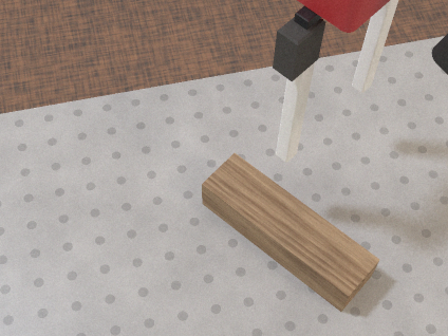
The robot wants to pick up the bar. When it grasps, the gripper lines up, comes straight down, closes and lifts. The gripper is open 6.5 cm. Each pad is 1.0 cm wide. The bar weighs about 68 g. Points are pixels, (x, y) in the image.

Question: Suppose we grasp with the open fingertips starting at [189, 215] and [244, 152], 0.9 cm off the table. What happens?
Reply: It's held firmly, and lifts cleanly.
